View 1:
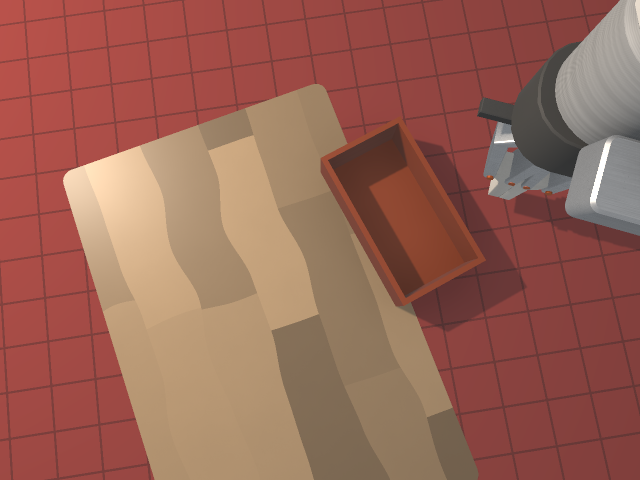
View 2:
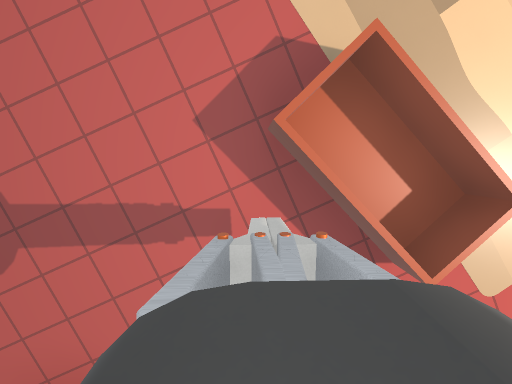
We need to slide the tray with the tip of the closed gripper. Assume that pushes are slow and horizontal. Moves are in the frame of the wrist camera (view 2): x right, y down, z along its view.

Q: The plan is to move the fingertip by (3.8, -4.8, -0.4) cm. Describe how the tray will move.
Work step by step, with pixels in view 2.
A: The push goes from (265, 232) to (335, 145).
In view 2, it goes mostly up.
The center of mass is at (382, 162). Projected to the push's height, it's at (391, 161).
The push's line passes left of the center of mass.
Pushing up, left of the center of mass, turns it clockwise.
Answer: It slides, and turns clockwise by about 20° (seen from above).

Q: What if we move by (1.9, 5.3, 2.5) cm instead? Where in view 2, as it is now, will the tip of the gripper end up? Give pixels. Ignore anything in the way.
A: (293, 306)

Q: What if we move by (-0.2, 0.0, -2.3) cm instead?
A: (264, 240)

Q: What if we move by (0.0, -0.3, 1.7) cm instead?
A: (264, 223)

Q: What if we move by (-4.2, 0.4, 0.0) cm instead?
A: (190, 239)
